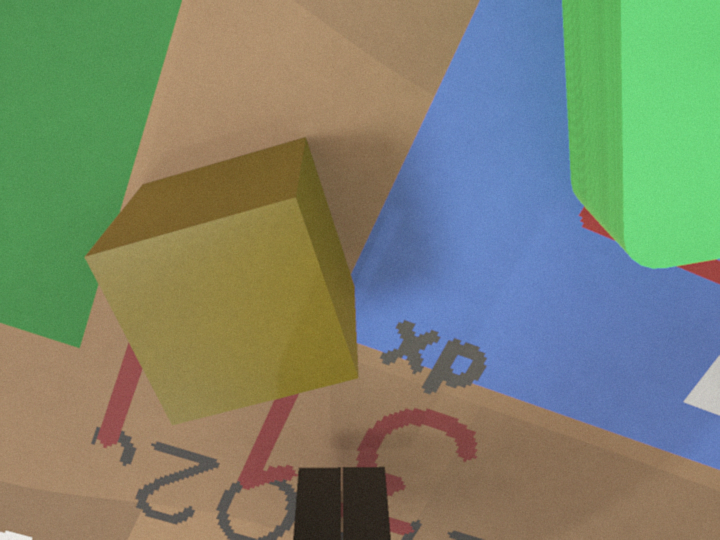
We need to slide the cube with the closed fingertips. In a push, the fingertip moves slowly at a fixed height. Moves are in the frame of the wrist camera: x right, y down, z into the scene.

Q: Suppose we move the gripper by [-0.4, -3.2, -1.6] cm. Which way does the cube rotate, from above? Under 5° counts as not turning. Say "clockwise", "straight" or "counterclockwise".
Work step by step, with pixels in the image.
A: The push goes from [341, 497] to [309, 304].
In the image, it goes mostly up.
The center of mass is at [242, 273]. Projected to the push's height, it's at [246, 259].
The push's line passes right of the center of mass.
Pushing up, right of the center of mass, turns it counterclockwise.
Answer: counterclockwise

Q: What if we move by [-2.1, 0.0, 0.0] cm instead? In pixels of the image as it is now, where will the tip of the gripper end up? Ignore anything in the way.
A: [208, 497]
